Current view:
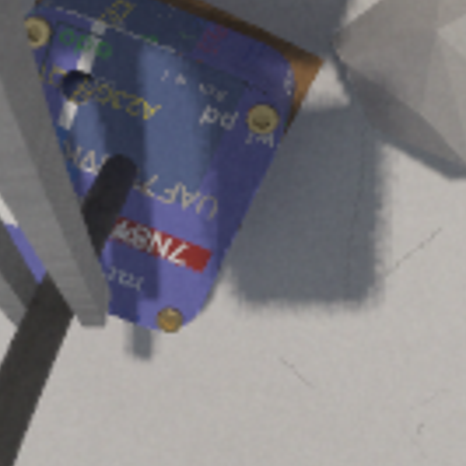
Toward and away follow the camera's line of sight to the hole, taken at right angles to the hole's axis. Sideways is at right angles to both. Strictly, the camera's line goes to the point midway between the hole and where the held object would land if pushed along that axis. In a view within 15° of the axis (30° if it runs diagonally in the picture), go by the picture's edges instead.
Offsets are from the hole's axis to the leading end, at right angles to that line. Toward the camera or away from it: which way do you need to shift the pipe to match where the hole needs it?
Toward

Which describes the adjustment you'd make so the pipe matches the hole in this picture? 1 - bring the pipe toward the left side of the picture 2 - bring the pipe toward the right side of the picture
1

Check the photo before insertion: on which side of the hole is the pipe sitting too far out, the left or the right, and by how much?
The right, 16 mm

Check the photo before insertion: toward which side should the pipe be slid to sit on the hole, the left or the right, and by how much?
The left, 16 mm
